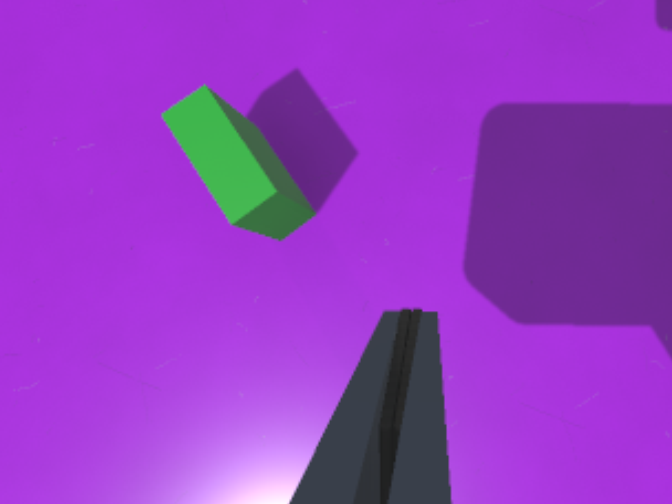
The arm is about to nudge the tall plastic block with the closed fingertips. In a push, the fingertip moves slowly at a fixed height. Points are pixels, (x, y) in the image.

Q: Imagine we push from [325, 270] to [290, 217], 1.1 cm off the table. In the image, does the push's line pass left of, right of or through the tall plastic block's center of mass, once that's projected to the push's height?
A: Through it

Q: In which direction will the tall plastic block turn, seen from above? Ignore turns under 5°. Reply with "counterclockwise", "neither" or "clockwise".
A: neither
